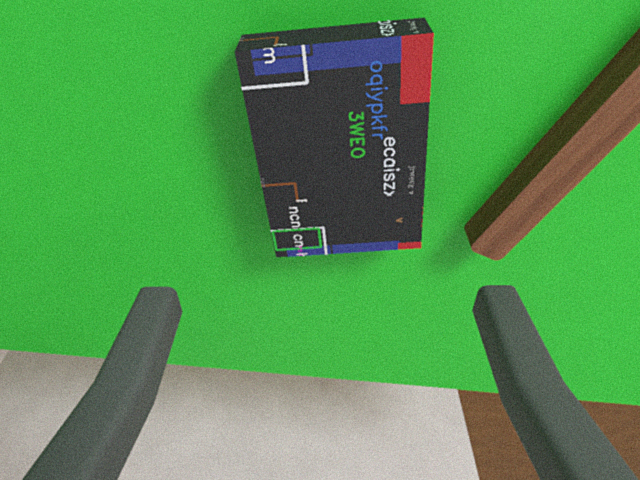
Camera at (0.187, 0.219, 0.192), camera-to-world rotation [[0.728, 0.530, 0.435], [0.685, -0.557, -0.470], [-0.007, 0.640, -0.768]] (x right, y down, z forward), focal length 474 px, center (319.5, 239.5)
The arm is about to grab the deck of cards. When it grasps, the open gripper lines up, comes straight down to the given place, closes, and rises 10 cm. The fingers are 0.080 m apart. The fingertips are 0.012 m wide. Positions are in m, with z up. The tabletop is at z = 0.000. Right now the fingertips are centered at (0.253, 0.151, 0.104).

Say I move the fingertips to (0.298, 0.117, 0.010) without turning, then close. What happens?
It's held firmly, and lifts cleanly.
